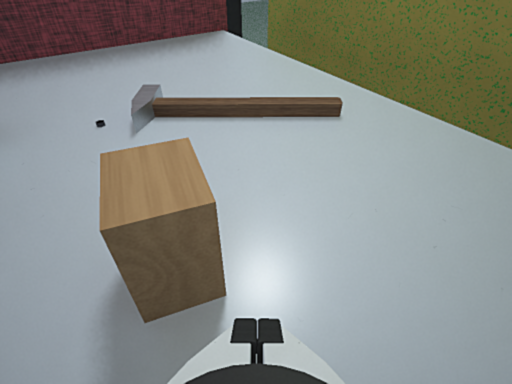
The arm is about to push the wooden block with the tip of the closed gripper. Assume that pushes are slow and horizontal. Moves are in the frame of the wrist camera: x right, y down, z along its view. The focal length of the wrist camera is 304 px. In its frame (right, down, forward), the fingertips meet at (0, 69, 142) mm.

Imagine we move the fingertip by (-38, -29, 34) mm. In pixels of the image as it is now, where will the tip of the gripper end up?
(190, 260)

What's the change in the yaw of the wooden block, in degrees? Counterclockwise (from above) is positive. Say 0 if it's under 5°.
0

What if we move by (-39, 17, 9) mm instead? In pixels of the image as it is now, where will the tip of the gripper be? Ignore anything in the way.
(179, 364)

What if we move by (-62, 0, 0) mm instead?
(123, 339)

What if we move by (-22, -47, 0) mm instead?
(209, 239)

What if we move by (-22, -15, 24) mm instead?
(217, 290)

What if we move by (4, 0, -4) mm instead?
(266, 343)

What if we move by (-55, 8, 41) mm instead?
(165, 319)
